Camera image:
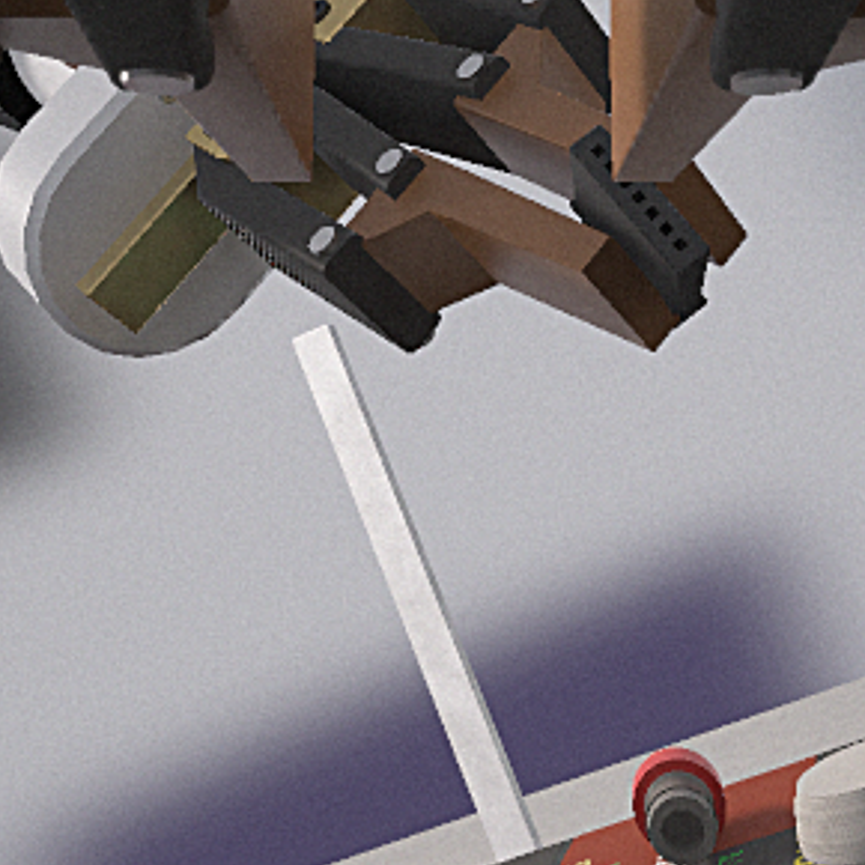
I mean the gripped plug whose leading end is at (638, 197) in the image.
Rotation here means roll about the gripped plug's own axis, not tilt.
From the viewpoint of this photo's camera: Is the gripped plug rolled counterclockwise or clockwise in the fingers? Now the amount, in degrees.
13 deg clockwise
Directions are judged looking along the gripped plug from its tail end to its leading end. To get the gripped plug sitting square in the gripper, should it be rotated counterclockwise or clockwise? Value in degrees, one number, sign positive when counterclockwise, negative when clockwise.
-13
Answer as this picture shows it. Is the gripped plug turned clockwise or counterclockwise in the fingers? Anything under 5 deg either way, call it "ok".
clockwise
